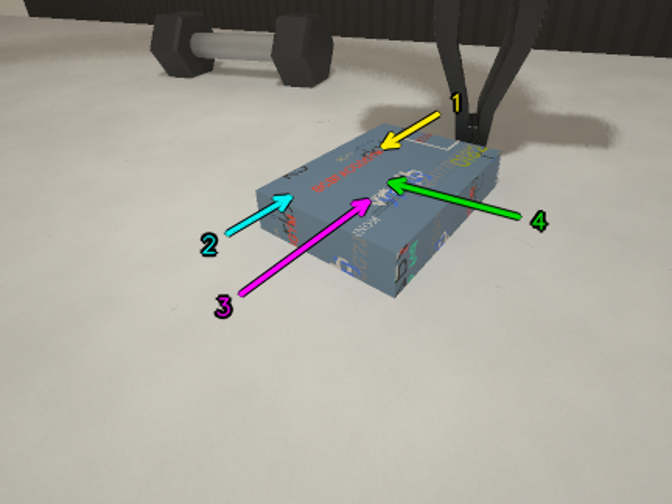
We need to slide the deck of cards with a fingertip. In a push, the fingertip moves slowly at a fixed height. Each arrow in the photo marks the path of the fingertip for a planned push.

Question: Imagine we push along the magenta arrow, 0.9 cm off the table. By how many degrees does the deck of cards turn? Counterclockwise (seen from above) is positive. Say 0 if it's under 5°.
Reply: 0
